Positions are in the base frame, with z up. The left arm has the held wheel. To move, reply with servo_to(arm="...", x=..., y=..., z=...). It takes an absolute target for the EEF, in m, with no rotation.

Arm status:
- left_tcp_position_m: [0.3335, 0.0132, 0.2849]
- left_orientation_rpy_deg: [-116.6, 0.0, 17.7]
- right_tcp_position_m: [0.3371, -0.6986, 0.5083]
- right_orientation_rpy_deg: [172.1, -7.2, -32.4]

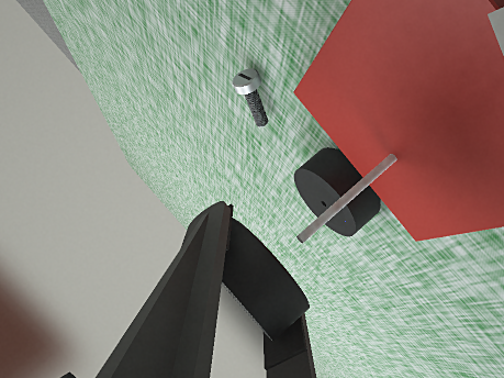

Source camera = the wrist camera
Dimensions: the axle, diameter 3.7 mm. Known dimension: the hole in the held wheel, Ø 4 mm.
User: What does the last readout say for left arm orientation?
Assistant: [-116.6, 0.0, 17.7]
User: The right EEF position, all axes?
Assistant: [0.3371, -0.6986, 0.5083]
